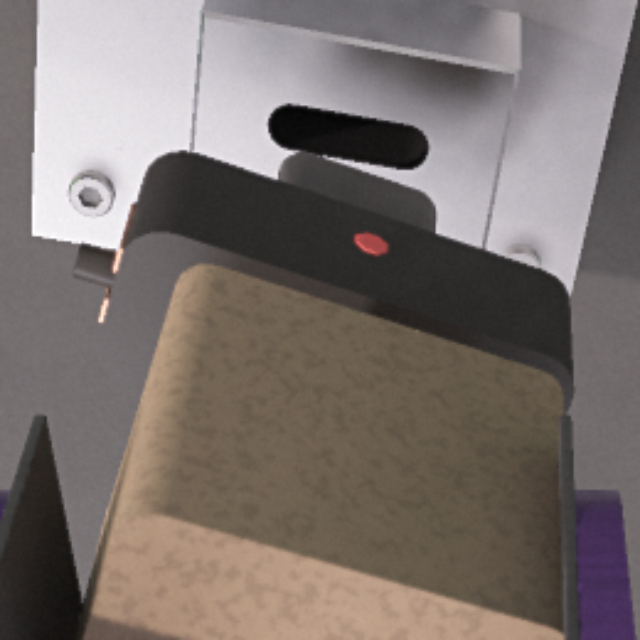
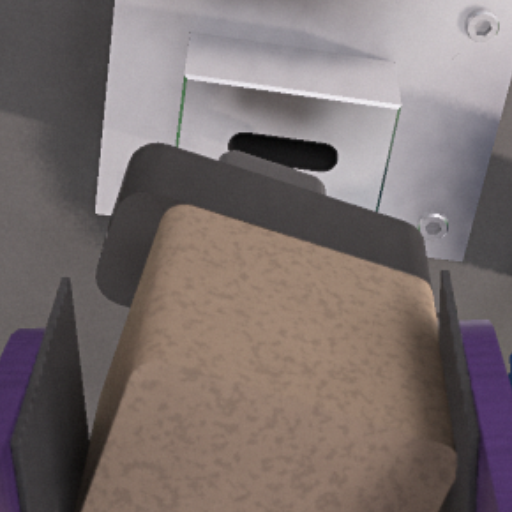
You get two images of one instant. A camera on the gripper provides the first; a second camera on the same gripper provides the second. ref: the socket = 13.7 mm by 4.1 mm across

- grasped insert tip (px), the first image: (358, 189)
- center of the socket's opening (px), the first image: (348, 137)
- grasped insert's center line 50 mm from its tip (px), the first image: (312, 585)
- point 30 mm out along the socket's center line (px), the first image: (317, 308)
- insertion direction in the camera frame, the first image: [0.01, -0.63, 0.78]
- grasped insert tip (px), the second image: (271, 176)
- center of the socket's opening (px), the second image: (283, 152)
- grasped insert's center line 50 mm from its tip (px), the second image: (258, 429)
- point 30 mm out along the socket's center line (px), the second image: (282, 289)
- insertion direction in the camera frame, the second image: [-0.03, -0.54, 0.84]
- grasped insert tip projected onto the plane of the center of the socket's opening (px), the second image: (271, 144)
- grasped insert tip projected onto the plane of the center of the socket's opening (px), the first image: (365, 149)

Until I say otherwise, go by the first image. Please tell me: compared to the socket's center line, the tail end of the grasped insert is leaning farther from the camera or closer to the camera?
farther

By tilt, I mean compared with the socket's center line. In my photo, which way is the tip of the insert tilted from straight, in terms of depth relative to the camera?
Toward the camera

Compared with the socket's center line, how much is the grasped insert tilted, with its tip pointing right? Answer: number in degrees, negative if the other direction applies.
-1.4

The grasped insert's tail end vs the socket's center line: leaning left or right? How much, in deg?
right, 1.4°

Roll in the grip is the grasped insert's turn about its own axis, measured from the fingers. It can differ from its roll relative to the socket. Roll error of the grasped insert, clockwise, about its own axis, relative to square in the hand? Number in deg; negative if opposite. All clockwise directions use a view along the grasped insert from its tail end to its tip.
21.0

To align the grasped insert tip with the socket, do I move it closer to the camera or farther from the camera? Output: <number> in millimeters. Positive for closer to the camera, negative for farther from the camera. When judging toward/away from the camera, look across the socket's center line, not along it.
0.8

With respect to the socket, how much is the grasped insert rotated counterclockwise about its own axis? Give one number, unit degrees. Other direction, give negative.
-10.6

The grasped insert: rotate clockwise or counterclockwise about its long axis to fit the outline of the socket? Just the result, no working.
counterclockwise

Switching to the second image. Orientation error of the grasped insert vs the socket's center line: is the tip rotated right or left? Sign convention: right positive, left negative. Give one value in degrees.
0.8
